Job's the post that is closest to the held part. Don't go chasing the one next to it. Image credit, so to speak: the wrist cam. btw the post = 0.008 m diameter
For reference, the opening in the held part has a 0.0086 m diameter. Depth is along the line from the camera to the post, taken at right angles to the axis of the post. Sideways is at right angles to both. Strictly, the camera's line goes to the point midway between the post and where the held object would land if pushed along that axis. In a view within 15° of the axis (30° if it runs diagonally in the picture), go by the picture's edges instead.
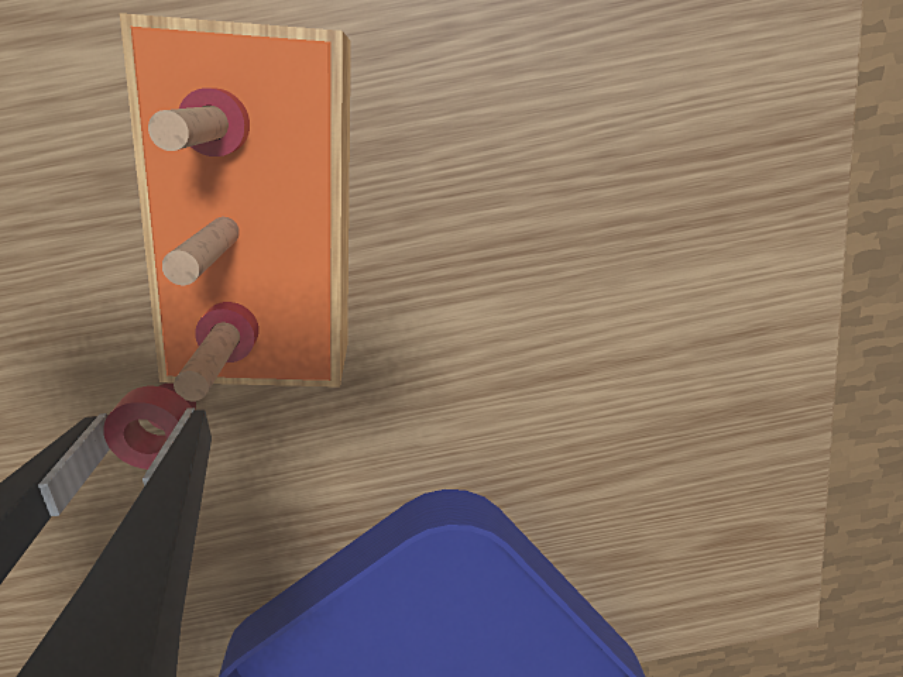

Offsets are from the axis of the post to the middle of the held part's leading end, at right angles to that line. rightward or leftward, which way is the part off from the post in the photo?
leftward

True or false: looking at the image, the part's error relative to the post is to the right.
False

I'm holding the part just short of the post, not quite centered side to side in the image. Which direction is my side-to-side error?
Leftward.

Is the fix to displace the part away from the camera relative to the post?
No

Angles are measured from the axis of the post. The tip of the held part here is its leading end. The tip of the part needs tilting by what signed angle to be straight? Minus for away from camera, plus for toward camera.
-4°
